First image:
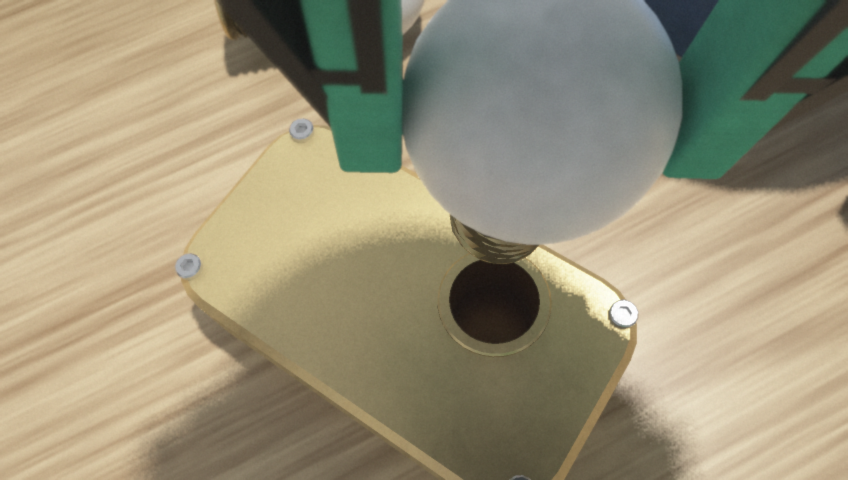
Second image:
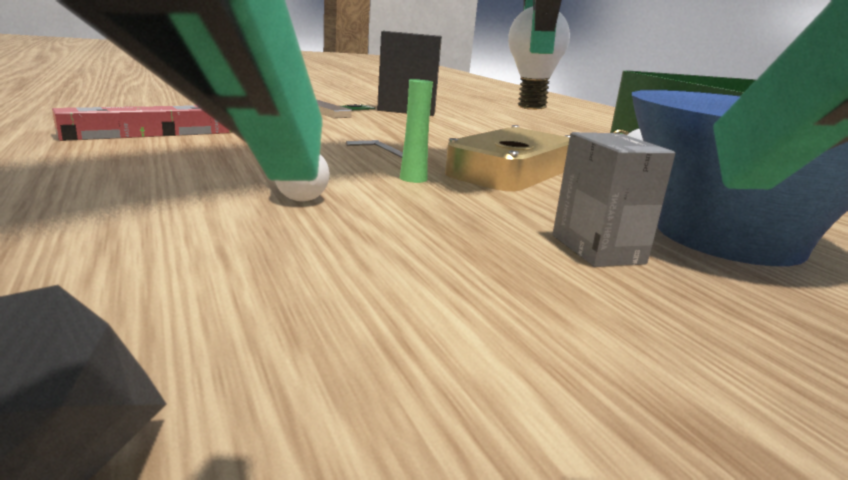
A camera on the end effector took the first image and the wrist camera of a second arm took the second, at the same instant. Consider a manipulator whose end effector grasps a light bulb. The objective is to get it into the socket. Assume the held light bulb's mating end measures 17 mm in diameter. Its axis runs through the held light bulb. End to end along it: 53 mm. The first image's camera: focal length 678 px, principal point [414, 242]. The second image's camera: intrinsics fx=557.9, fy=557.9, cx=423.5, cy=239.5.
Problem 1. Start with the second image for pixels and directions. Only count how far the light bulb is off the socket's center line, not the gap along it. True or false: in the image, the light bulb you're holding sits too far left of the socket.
False

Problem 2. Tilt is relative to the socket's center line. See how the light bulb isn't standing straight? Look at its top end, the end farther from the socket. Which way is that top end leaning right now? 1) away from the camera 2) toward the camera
2

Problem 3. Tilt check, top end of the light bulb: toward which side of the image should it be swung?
Right
